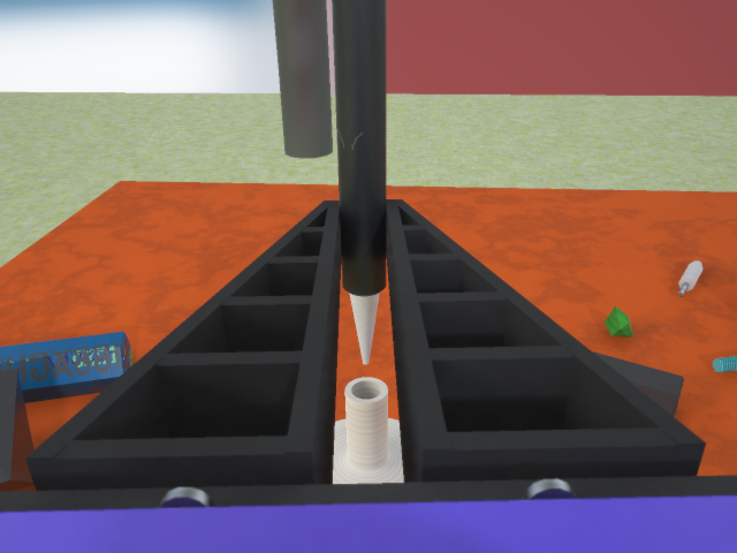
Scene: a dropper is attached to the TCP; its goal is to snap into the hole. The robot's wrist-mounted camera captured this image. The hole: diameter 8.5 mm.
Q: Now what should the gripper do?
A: It's lined up and straight, so guide it straight in.
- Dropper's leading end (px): (365, 362)
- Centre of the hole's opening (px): (366, 389)
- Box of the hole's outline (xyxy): [351, 380, 381, 399]
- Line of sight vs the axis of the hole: 53°
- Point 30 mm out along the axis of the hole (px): (364, 293)
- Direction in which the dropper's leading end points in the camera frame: [0.01, 0.89, 0.45]
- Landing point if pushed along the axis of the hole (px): (366, 389)
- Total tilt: 0°
